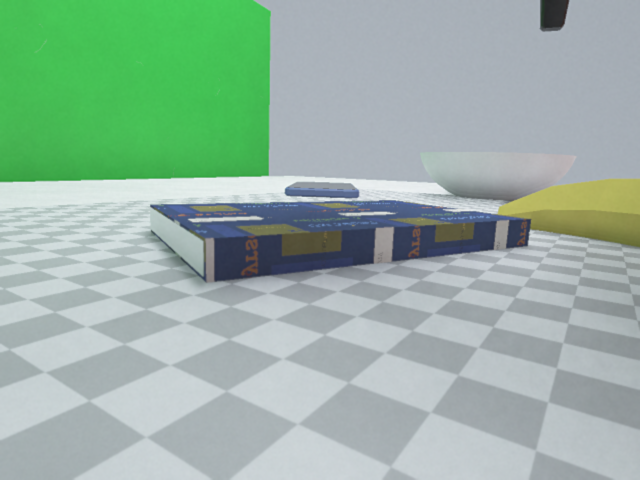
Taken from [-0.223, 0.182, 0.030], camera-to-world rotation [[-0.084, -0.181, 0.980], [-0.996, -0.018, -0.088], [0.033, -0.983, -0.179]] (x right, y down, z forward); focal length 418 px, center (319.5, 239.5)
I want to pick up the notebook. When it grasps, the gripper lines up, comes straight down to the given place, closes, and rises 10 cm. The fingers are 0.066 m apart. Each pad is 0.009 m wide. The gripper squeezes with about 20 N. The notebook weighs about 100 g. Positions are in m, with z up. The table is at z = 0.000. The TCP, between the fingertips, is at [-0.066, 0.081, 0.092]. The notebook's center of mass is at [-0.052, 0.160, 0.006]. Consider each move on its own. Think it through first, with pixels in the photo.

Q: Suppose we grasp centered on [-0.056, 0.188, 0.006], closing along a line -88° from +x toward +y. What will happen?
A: Open fingertips: [184, 223] and [350, 225]
Their height above the table: 0.006 m
Way in: a finger hits the notebook at [175, 209].
Answer: A finger hits the notebook on the way in.

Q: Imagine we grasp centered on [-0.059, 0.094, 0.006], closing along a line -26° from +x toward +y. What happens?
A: Open fingertips: [497, 243] and [494, 221]
Their height above the table: 0.006 m
Way in: clear.
The fingers overlap it by 0.006 m from their tips.
They meet a corner or a slope.
That's too steep for friction to hold.
Answer: It slips out as the fingers close.
